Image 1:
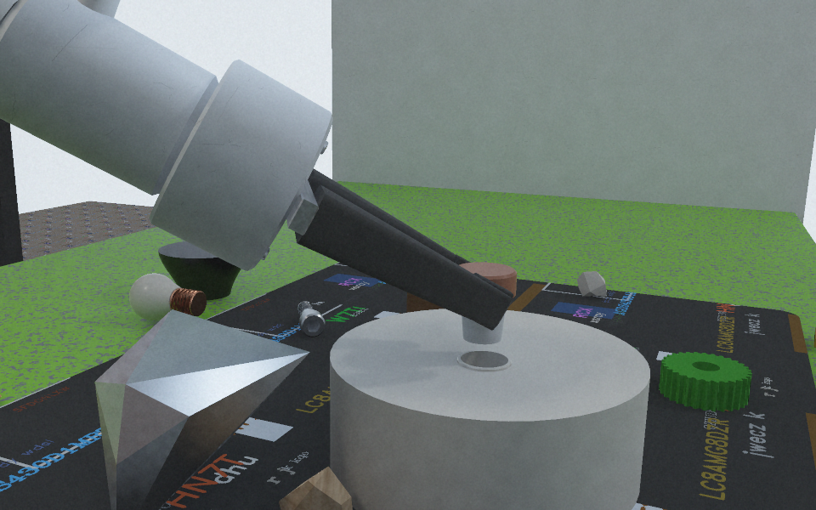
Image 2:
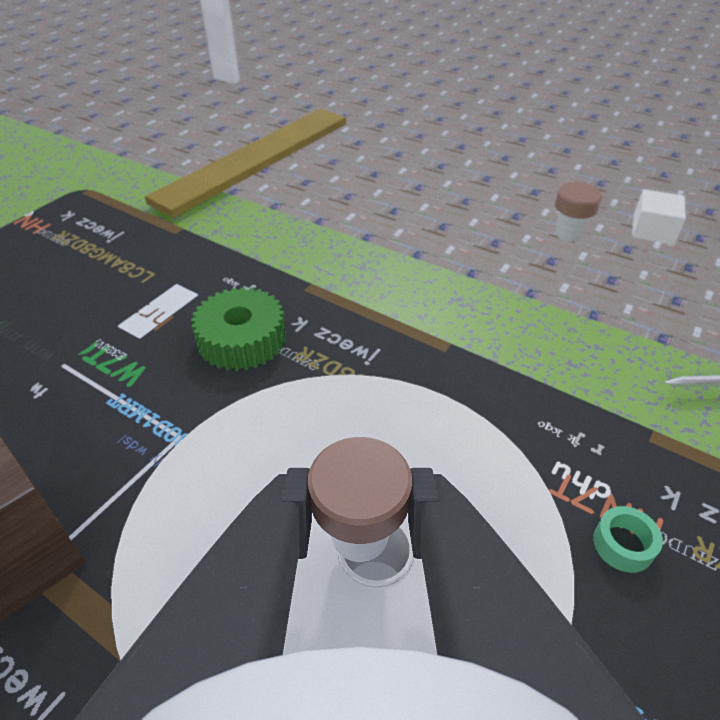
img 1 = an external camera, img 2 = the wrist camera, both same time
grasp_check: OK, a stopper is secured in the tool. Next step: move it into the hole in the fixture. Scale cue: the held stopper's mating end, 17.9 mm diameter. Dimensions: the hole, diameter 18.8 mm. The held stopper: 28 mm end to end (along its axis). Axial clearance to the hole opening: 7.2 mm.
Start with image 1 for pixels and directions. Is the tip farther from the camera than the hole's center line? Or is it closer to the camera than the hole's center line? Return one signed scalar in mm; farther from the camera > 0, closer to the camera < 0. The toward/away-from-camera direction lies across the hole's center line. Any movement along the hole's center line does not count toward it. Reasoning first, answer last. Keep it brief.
Image 1: tip at x=482, y=338, hole at x=484, y=359
Image 2: tip at x=359, y=535, hole at x=376, y=548
Let g be the gap along the axis, d the offset away from image 1's camera, and s the offset to the right in image 1
s ≈ -1.2 mm
In image 1 it looks 8.2 mm out along the axis: 0.94 g + 0.35 d = 8.2
In image 2 it looks -4.5 mm across the axis (right is positive): -0.97 d + 0.23 s = -4.5
Solving: g = 7.1 mm, d = 4.4 mm
Answer: 4.4

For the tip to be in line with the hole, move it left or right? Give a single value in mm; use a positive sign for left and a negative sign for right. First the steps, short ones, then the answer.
Tip at x=482, y=338, hole at x=484, y=359
Gap along the axis ≈ 7.2 mm
Pushed straight in, it lands at x=481, y=355
Its miss has a component of 3.1 px left
Scale that way ≈ 2.52 px/mm
Offset = 3.1 / 2.52 = 1.2 mm
Answer: -1.2

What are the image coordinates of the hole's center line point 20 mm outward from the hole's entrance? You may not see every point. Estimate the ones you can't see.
x=486, y=310

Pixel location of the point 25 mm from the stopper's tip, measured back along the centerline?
x=484, y=277

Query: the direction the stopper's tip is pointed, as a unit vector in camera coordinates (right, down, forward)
[-0.02, 0.98, 0.22]

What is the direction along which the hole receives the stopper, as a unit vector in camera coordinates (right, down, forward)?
[-0.02, 0.98, 0.22]

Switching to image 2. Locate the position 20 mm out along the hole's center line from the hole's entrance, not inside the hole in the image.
x=377, y=510

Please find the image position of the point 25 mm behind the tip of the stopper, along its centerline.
x=359, y=484

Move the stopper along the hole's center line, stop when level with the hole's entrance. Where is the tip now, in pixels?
x=359, y=547

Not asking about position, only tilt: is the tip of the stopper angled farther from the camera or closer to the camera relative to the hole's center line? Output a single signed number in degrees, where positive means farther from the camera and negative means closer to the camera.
0
